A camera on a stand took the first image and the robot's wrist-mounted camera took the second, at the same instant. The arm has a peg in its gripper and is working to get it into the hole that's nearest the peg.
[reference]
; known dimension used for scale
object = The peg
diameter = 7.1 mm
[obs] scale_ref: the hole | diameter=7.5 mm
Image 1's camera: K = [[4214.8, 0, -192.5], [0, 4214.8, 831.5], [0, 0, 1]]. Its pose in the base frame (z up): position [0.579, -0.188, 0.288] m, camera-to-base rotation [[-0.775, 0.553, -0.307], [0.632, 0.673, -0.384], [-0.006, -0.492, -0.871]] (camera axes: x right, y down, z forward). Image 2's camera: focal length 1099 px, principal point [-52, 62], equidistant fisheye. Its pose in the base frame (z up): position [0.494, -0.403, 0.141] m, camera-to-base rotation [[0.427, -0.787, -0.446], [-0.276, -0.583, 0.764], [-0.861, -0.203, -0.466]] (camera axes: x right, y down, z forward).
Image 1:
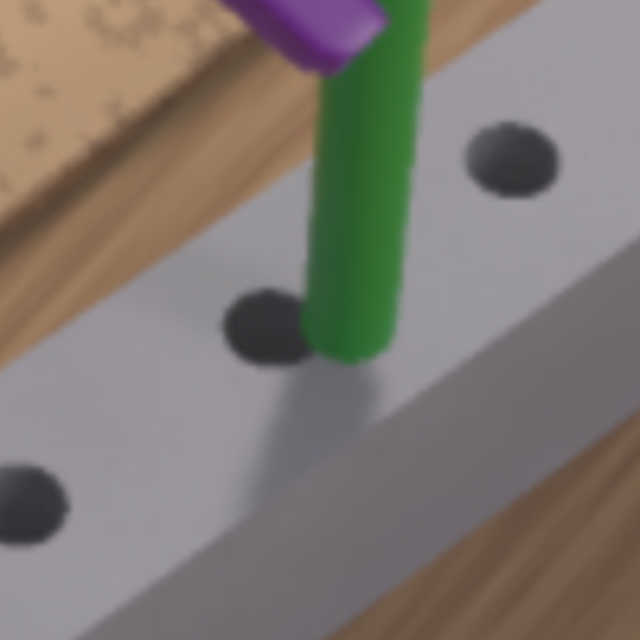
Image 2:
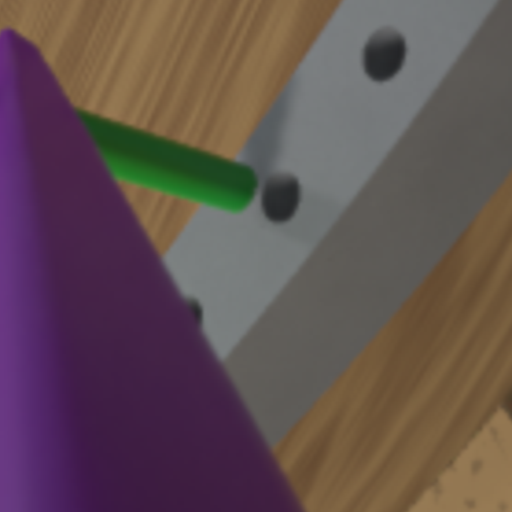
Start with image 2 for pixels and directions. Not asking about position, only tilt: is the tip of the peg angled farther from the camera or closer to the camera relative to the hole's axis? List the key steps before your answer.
If it were straight, the peg would be seen about 46° from end-on
It's seen about 44° from end-on
Its tail end leans 46 - 44 = 2° closer to the camera, so its tip points farther from the camera
So: Farther

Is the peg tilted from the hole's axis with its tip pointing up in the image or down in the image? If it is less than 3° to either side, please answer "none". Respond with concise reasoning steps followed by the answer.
Tip at [238, 188]
20 mm back along its center line: [137, 156]
If it were straight, that would be at [130, 167]
The difference has a component of 12.2 px up in the image
At about 7.67 px/mm, that's 12.2 / 7.67 = 1.6 mm
Its tail end leans asin(1.6 / 20) = 5° that way, so its tip points down in the image
So: Down

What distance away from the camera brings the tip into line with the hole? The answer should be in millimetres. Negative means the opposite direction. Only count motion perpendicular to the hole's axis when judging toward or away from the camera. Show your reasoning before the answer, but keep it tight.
Image 2: tip at [238, 188], hole at [280, 196]
Image 1: tip at [349, 323], hole at [271, 328]
Let g be the gap along the axis, d the offset away from image 2's camera, and s the offset downward in image 2
s ≈ -0.1 mm
In image 2 it looks 6.2 mm out along the axis: 0.69 g + 0.72 d = 6.2
In image 1 it looks 5.7 mm across the axis (right is positive): 0.99 d + 0.11 s = 5.7
Solving: g = 3.0 mm, d = 5.8 mm
So: -5.8
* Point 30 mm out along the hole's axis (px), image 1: [310, 70]
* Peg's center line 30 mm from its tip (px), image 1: [370, 84]
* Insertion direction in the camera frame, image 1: [0.01, 0.49, 0.87]
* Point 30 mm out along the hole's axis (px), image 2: [114, 165]
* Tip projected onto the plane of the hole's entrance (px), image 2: [252, 191]
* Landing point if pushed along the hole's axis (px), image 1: [345, 346]

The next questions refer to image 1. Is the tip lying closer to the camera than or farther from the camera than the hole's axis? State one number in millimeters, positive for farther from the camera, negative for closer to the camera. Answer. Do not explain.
-0.6

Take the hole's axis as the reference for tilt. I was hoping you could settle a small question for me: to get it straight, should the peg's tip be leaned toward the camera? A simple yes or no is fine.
Yes

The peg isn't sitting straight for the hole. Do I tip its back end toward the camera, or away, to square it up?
Away

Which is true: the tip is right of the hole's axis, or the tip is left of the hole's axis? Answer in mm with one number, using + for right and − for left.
+5.7

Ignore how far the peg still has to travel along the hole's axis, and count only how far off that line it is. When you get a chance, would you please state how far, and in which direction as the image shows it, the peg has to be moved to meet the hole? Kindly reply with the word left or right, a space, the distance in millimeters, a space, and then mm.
left 5.7 mm
